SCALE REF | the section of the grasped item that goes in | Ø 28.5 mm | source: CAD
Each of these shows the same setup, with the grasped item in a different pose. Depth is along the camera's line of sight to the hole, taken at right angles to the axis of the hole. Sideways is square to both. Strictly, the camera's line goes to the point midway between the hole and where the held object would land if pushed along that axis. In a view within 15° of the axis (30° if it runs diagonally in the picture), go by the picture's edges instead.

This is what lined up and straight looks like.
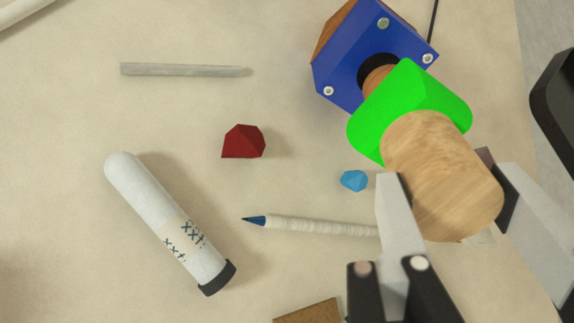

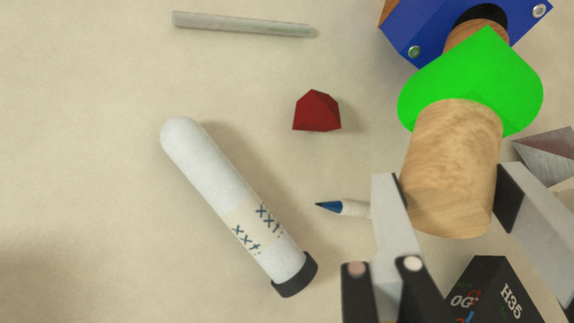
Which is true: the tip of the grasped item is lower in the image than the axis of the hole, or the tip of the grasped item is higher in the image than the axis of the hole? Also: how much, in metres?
lower, 0.0041 m
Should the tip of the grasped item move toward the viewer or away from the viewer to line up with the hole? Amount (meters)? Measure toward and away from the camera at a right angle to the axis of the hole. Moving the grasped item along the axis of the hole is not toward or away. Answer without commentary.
away, 0.0011 m
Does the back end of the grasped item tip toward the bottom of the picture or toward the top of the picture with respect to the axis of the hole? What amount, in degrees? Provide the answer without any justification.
down, 29°
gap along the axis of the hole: 0.0072 m

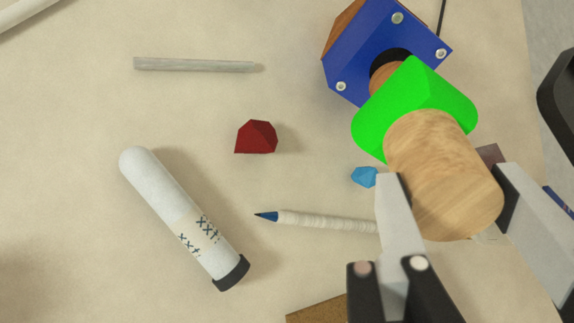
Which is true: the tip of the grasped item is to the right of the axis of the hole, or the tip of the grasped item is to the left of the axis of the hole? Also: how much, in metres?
left, 0.0036 m
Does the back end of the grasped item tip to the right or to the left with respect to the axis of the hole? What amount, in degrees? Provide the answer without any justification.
left, 2°
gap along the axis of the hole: 0.0180 m

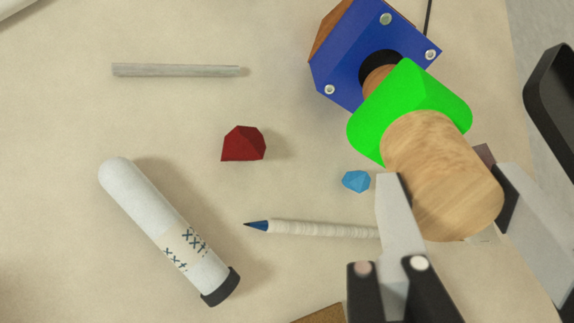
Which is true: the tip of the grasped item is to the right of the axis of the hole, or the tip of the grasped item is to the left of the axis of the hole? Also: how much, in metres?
left, 0.0002 m
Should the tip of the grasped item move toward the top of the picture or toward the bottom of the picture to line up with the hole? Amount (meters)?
up, 0.0036 m
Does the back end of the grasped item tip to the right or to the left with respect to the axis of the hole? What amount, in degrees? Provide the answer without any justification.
left, 2°
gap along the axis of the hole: 0.0123 m

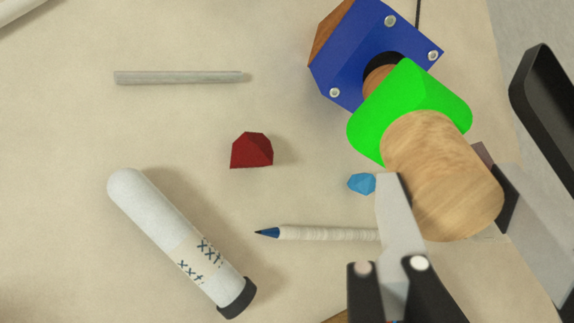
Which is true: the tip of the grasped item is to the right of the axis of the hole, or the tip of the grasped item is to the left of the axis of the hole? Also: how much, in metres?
left, 0.0044 m
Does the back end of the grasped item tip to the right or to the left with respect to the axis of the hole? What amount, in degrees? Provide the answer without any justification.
left, 5°
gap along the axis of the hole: 0.0125 m

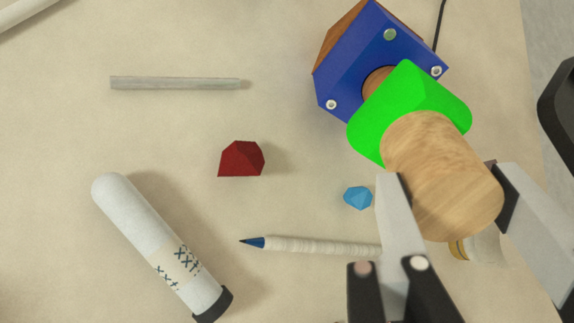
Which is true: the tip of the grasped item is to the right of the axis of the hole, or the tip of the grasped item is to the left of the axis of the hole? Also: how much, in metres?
right, 0.0002 m
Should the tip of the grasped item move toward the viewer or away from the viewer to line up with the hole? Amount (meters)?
away, 0.0002 m
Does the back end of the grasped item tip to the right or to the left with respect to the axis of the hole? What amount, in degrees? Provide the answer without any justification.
0°
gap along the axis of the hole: 0.0009 m

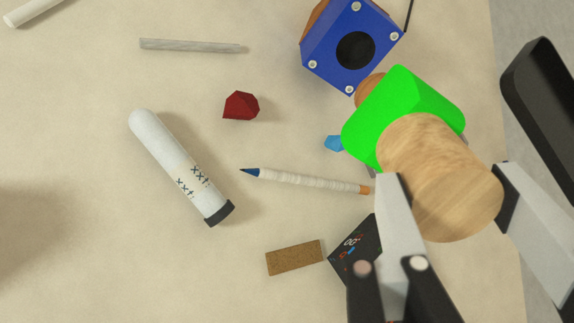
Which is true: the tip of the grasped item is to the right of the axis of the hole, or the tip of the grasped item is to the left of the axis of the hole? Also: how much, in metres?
right, 0.0005 m
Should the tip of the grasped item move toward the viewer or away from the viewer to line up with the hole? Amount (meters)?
toward, 0.0025 m
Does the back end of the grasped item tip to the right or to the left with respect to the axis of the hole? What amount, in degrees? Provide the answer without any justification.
right, 4°
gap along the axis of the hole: 0.0695 m

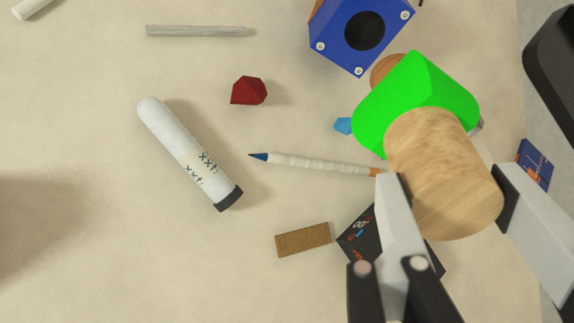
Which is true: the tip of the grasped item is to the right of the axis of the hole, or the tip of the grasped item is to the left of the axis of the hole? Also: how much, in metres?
right, 0.0068 m
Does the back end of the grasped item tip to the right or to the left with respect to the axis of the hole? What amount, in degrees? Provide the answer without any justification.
0°
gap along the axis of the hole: 0.0699 m
